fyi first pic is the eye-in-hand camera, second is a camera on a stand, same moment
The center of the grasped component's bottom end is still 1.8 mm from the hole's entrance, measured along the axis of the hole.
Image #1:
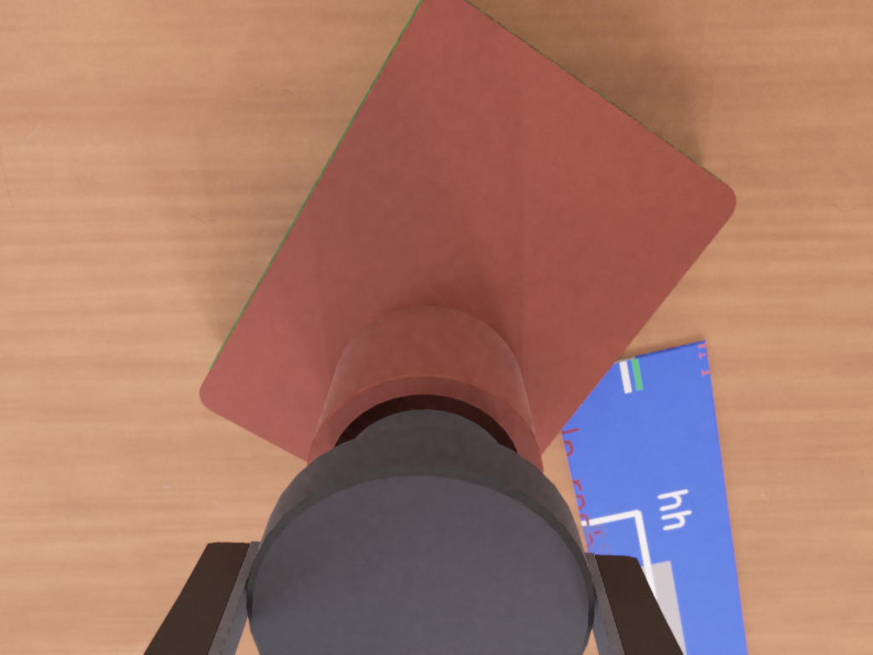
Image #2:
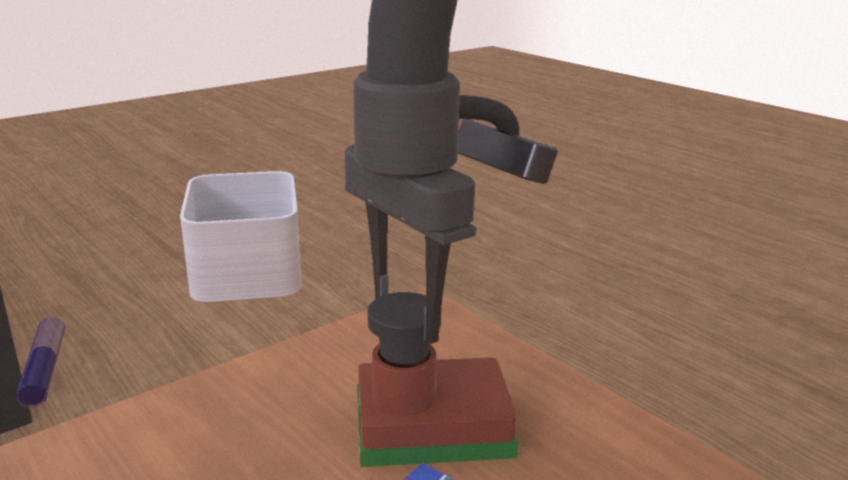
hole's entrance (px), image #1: (424, 482)
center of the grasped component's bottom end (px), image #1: (425, 488)
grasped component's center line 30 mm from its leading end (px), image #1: (420, 615)
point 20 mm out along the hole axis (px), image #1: (422, 557)
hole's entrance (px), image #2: (404, 353)
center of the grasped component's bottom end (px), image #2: (404, 350)
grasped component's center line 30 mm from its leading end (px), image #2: (404, 309)
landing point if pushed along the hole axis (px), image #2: (404, 353)
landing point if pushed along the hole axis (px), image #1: (425, 482)
